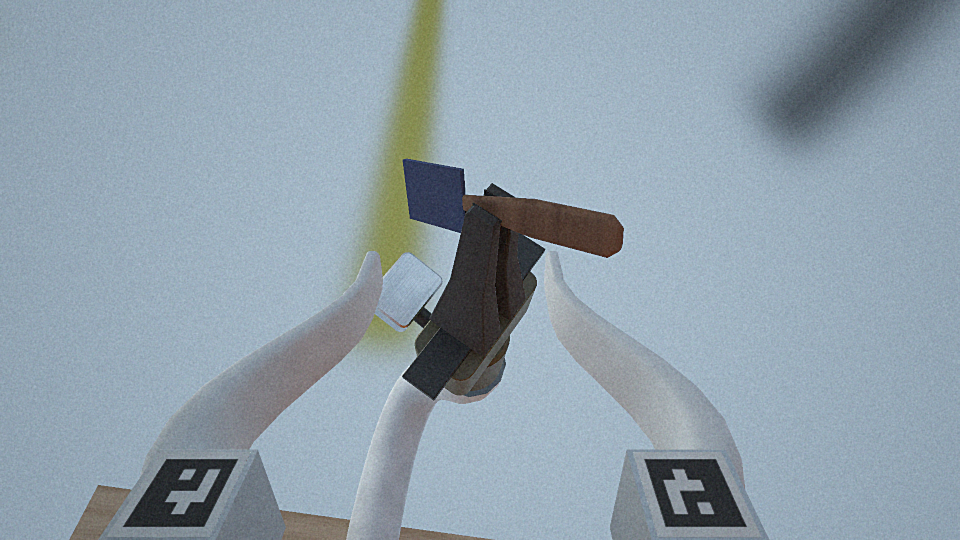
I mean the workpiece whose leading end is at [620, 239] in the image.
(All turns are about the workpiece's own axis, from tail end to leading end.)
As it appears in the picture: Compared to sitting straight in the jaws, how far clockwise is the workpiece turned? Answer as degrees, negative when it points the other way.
27
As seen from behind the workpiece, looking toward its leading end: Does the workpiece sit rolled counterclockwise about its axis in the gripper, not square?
yes
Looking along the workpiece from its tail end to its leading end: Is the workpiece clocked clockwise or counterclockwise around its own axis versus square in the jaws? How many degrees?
counterclockwise, 27°
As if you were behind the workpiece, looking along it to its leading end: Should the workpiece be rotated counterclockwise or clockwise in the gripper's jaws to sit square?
clockwise
